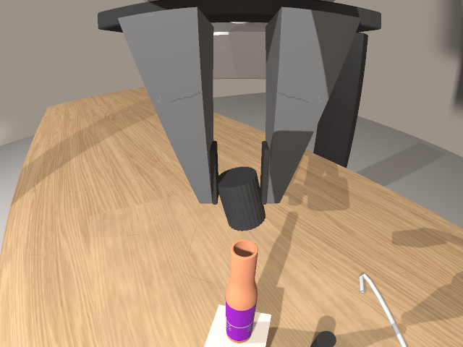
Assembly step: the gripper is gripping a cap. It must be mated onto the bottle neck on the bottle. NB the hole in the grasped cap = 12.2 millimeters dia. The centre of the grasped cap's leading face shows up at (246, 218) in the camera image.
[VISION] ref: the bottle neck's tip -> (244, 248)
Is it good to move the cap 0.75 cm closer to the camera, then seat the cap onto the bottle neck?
Not yet. Swing the cap's top 14° right, pivoting on its lower end. Then make that move, and slide it straight on.
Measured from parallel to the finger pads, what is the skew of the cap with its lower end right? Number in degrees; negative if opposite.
13
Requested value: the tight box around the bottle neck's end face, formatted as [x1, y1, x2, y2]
[230, 239, 258, 258]
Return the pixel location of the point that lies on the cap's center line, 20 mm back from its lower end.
(235, 176)
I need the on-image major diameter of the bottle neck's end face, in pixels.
28 px
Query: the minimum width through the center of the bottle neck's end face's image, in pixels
19 px
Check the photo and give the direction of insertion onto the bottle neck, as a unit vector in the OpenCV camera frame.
[-0.03, 0.88, 0.48]
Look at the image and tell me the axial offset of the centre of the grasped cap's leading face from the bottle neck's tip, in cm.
1.04 cm
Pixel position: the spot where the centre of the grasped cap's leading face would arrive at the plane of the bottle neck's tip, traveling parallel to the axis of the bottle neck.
(245, 236)
